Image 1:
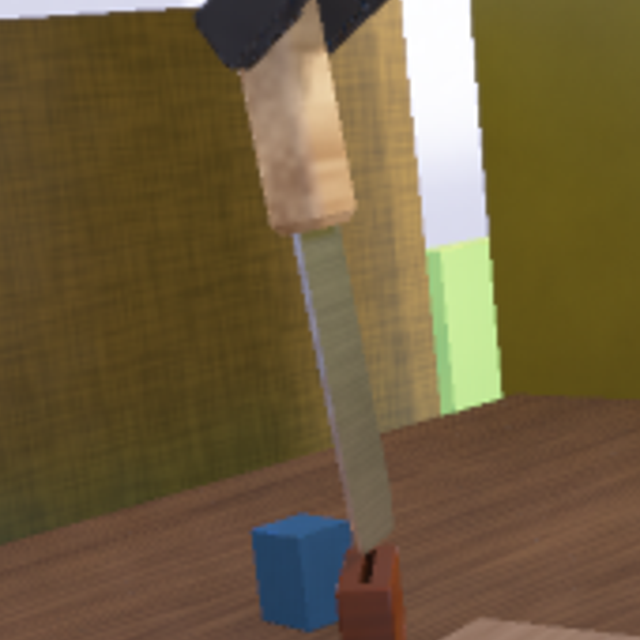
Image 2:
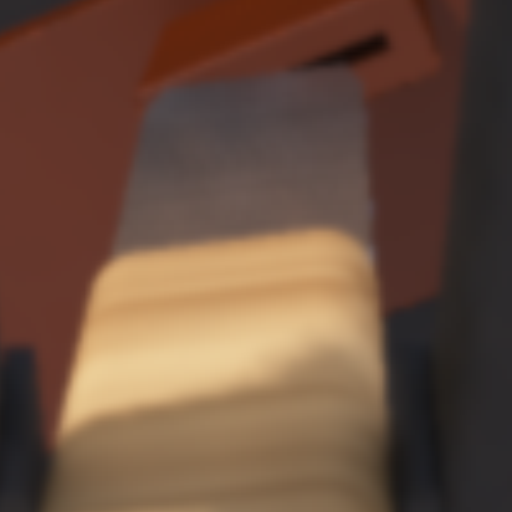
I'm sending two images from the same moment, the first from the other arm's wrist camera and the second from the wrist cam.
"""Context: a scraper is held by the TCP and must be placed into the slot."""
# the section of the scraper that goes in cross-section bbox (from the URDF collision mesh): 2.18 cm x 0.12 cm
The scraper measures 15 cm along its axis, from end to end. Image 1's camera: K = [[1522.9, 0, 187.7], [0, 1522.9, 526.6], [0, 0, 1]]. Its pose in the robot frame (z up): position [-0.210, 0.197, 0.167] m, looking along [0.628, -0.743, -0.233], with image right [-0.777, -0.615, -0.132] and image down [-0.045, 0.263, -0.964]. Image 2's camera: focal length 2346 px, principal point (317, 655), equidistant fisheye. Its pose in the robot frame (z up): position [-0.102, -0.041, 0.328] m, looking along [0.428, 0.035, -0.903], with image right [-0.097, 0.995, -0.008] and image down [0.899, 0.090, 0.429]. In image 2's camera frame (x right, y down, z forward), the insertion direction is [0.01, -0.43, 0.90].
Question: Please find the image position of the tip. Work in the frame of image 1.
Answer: (378, 542)

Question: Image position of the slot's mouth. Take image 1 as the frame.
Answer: (367, 566)

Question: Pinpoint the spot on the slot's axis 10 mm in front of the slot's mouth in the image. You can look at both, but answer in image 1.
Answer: (362, 516)

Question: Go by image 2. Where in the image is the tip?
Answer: (256, 78)

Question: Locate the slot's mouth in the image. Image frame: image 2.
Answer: (287, 81)

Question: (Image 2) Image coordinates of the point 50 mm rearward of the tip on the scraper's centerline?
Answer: (240, 250)

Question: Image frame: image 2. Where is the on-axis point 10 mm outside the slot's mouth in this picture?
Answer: (285, 101)

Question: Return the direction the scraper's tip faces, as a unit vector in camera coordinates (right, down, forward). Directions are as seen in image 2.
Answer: [0.00, -0.51, 0.86]

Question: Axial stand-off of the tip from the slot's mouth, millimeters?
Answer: 4 mm

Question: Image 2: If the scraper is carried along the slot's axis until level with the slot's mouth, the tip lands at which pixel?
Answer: (257, 70)

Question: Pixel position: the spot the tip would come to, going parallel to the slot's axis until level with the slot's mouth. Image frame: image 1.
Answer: (380, 562)

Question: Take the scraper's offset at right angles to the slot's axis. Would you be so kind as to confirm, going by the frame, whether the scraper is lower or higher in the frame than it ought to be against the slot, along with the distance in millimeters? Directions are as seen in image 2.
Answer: Higher, 1 mm

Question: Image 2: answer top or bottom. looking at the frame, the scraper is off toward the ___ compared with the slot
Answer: top

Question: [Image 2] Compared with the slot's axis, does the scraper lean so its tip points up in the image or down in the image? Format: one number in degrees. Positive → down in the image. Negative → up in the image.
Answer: -5

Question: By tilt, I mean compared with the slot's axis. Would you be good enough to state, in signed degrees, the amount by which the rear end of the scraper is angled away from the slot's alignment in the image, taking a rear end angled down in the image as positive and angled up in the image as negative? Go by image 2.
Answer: +5°

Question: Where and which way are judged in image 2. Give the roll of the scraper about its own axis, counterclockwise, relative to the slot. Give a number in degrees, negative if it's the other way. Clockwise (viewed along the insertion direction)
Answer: -15

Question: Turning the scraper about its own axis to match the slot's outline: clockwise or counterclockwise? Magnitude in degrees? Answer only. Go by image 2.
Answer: Counterclockwise, 15°

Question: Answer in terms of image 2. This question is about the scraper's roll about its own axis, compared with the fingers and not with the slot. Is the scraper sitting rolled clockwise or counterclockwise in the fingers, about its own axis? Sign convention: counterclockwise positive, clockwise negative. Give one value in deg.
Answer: 8

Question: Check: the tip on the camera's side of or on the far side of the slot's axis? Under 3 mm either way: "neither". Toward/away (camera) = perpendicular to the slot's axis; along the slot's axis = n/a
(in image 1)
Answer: neither
